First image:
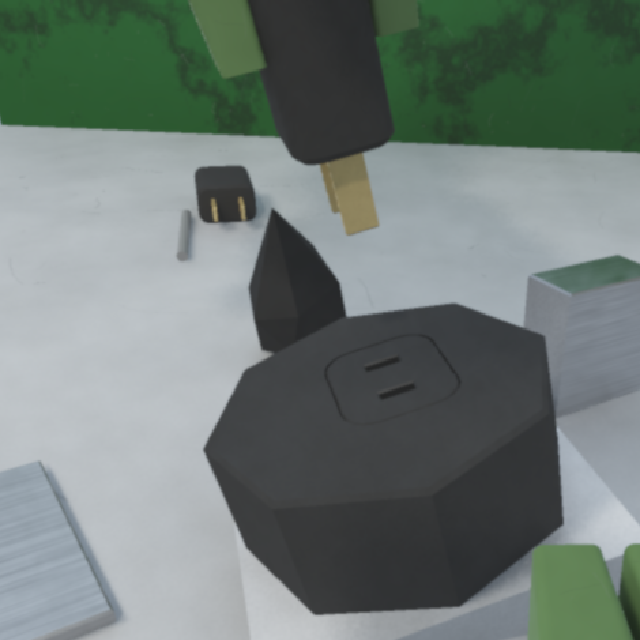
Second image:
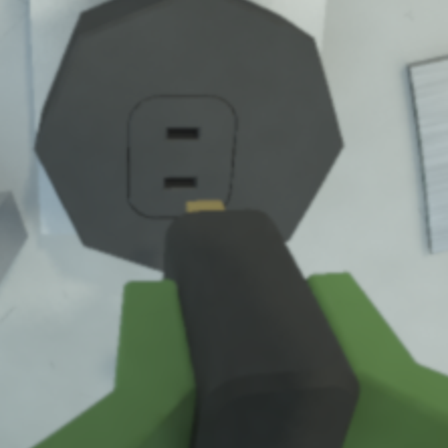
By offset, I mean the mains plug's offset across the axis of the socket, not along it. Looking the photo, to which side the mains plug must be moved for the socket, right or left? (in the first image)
Left
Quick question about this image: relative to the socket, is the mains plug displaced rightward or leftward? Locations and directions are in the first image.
It's displaced rightward.
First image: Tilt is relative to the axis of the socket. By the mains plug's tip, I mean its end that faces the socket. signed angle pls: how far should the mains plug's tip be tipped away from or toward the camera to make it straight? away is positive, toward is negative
-2°
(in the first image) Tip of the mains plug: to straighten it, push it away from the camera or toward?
Toward
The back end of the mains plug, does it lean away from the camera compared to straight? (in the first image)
No
